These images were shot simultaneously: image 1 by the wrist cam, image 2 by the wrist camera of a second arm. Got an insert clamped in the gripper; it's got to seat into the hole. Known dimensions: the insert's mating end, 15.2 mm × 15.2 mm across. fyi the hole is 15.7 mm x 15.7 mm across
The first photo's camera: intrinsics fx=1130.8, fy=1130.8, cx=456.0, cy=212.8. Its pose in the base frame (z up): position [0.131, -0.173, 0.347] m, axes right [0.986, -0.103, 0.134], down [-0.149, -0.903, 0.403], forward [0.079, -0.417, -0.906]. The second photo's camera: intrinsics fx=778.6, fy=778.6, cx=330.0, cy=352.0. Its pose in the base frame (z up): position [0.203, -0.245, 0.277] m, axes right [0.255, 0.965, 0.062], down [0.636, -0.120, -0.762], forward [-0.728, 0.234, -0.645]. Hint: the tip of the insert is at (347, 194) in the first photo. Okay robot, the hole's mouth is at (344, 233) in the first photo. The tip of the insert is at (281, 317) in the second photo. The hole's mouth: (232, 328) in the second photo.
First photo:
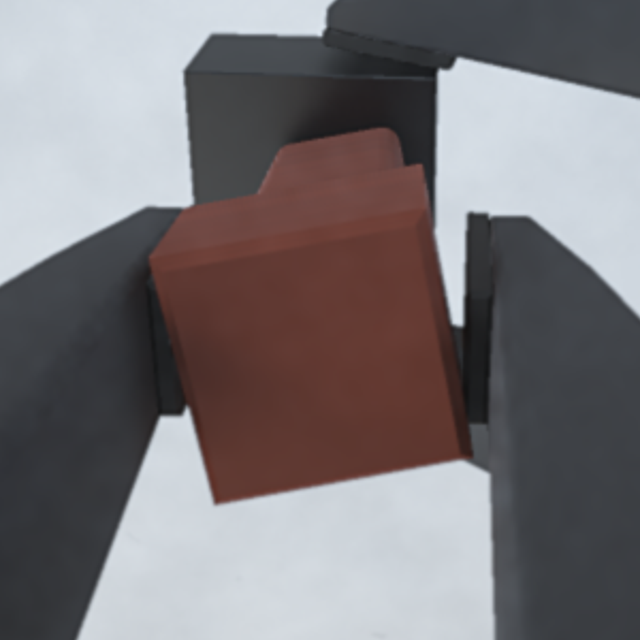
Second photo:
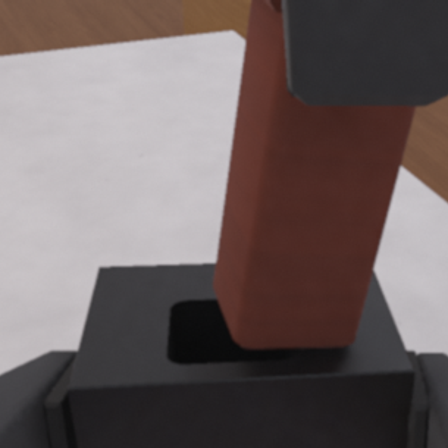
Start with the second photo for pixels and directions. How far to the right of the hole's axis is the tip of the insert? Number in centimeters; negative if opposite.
+0.62
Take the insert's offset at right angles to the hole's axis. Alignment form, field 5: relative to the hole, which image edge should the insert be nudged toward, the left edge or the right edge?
Left edge
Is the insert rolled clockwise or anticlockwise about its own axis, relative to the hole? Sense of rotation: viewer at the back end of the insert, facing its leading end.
anticlockwise
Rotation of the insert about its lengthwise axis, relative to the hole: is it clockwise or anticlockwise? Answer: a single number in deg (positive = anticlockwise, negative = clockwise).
+11.4
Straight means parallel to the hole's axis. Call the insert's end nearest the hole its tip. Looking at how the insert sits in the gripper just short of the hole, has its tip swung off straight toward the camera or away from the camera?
Its tip has swung 2.4° away from the camera.
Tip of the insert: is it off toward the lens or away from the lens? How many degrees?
Away from the lens, 2.4°
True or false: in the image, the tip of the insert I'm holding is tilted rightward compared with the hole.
False
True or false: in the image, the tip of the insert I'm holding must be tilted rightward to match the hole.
True
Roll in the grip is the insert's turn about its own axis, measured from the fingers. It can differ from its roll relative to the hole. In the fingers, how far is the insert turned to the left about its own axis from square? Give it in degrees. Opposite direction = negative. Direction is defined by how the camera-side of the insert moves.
-11.6
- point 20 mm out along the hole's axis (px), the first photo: (327, 311)
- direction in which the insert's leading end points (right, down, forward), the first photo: [-0.05, -0.26, 0.96]
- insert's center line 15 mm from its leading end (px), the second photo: (303, 207)
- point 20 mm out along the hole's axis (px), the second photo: (225, 173)
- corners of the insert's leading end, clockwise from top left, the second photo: (217, 289), (315, 289), (349, 347), (241, 350)
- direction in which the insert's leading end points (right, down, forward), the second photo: [-0.20, 0.81, 0.55]
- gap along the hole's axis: 0.16 cm
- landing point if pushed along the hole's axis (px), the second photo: (281, 328)
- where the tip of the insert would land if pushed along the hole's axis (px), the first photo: (348, 189)
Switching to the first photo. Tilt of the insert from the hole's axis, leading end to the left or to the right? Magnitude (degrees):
0.7° left
